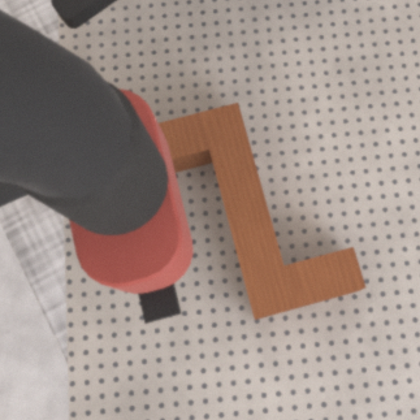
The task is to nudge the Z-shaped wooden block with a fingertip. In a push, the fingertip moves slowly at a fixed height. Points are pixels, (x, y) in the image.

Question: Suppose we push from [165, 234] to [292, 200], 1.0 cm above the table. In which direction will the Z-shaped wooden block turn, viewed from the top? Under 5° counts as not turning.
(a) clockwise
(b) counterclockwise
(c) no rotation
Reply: c
